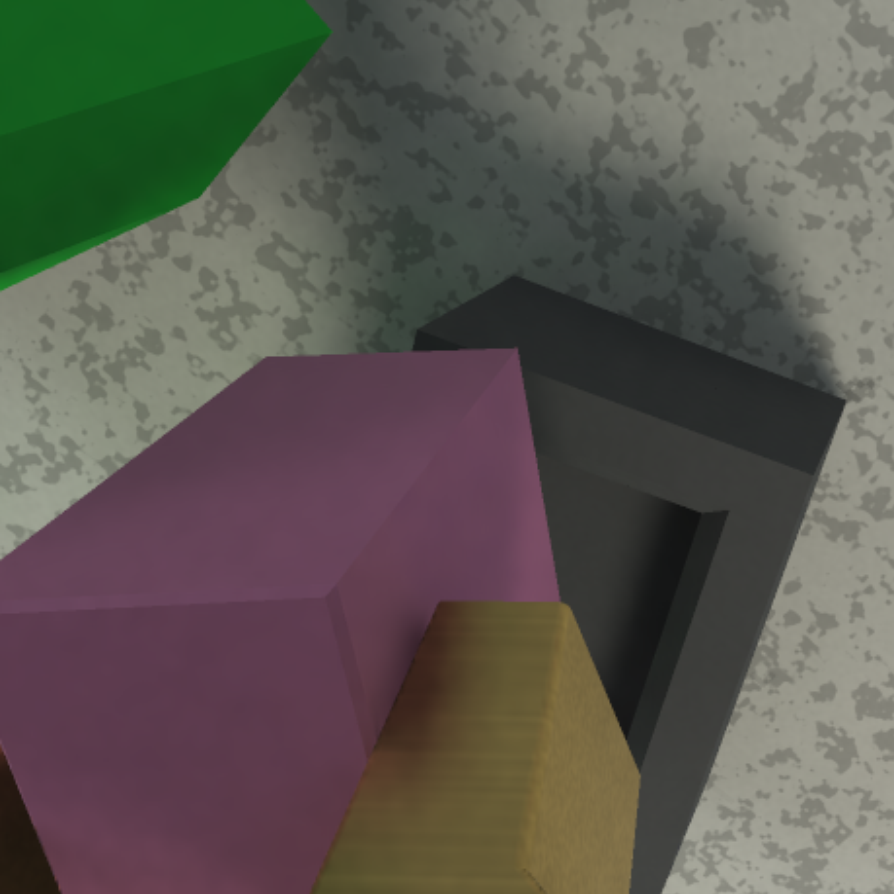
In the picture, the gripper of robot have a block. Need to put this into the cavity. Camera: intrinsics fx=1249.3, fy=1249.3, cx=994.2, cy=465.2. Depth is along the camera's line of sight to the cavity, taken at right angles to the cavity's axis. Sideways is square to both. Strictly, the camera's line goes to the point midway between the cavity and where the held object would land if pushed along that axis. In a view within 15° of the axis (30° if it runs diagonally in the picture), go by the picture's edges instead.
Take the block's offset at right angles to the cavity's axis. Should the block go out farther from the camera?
Yes

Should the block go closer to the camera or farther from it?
Farther

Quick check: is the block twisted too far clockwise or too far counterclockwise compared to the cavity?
counterclockwise

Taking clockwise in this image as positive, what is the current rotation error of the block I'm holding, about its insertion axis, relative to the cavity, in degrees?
-21.8°

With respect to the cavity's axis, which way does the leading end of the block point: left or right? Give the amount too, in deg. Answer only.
Left, 7.5°

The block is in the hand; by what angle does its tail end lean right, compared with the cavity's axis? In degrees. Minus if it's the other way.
7.5
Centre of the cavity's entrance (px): (547, 643)
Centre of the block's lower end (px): (437, 548)
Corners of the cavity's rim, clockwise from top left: (490, 450), (695, 523), (598, 815), (411, 754)
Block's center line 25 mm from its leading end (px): (268, 806)
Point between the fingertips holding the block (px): (332, 693)
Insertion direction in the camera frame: [0.03, -0.36, 0.93]
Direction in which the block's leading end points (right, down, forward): [-0.10, -0.41, 0.91]
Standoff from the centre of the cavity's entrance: 11 mm
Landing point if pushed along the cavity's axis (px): (507, 482)
